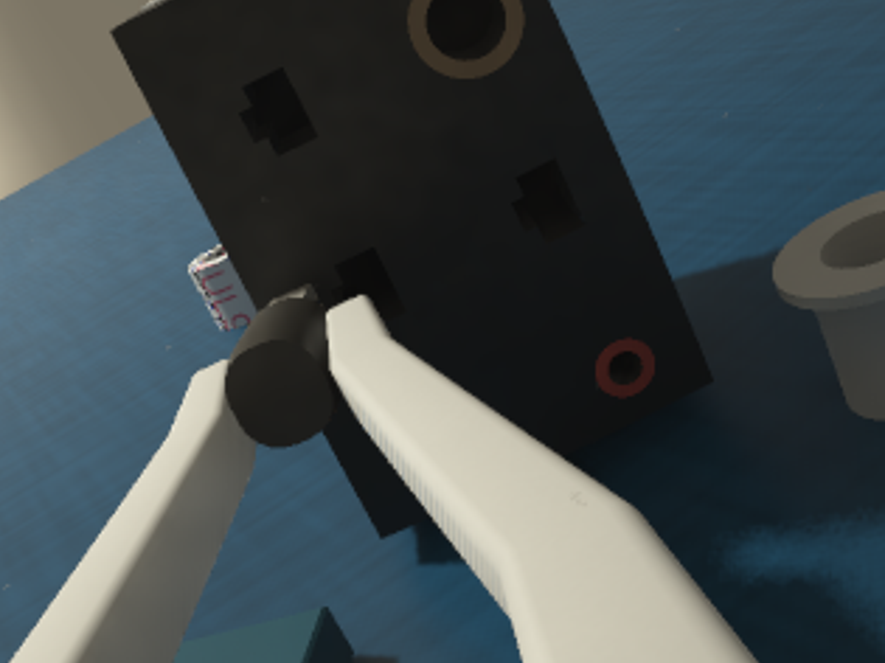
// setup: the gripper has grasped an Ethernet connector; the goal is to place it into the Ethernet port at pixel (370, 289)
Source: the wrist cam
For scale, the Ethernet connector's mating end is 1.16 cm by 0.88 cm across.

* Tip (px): (308, 324)
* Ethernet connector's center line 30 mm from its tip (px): (285, 377)
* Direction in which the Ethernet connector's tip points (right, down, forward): [0.11, -0.09, 0.99]
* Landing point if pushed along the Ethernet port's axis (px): (308, 322)

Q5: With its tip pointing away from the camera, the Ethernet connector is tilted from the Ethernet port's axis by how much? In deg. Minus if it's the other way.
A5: 6

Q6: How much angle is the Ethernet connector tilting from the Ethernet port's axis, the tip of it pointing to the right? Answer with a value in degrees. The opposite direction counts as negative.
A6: 5

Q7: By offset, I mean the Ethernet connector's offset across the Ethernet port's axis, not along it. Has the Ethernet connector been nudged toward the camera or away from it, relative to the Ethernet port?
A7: Away from it

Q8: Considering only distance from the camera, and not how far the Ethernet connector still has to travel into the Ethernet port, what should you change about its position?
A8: Move it closer to the camera

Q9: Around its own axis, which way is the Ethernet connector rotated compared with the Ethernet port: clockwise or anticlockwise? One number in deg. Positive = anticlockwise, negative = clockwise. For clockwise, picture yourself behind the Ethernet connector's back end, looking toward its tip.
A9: 0

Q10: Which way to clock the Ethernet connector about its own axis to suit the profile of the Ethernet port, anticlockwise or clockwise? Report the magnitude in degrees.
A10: 0 deg
